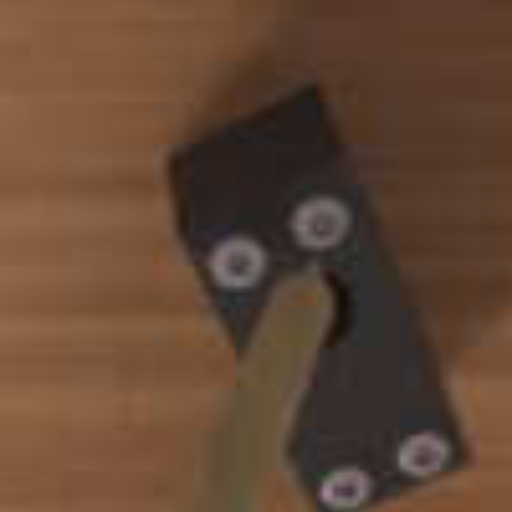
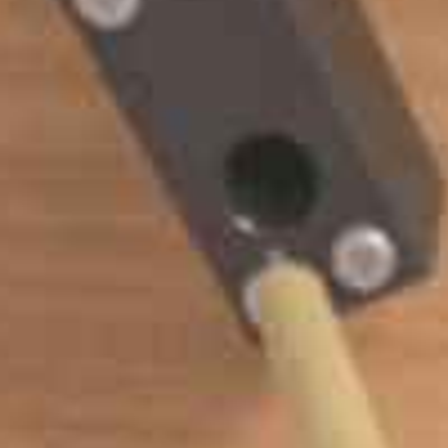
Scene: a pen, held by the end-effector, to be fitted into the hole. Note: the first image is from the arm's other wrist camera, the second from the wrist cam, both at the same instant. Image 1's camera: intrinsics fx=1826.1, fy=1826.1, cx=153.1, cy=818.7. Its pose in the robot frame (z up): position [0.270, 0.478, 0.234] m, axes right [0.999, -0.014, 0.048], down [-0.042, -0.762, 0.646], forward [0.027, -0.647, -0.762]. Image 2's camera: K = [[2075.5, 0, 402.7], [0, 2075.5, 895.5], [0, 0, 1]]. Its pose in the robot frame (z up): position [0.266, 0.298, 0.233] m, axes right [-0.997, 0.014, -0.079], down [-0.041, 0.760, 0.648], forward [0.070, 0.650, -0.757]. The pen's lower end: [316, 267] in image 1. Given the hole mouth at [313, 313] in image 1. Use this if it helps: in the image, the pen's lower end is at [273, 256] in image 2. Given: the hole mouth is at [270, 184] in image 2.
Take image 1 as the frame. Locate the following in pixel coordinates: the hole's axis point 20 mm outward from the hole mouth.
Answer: [333, 389]

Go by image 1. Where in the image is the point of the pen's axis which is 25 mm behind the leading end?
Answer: [280, 360]

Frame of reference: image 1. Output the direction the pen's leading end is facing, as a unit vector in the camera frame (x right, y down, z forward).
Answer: [0.22, -0.63, 0.75]

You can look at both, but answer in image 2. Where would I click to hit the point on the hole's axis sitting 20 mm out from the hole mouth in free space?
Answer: [243, 266]

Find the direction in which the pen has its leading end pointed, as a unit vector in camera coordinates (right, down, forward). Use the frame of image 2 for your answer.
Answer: [-0.19, -0.64, 0.74]

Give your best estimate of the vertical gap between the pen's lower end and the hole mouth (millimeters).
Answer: 2

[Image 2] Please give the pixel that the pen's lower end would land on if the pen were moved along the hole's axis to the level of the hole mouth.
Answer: [275, 248]

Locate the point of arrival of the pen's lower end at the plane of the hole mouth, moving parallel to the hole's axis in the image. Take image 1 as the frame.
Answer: [314, 259]

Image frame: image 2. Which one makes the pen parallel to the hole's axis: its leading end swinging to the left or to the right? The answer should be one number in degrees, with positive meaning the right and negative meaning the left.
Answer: 15

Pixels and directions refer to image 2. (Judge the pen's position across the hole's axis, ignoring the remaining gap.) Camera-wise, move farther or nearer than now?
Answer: Nearer

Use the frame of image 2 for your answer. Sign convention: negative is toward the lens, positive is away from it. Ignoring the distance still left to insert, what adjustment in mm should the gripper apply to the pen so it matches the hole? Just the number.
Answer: -6

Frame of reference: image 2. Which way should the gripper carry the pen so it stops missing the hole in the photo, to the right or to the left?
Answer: It should carry it to the left.

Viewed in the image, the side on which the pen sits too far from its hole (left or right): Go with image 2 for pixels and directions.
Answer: Right
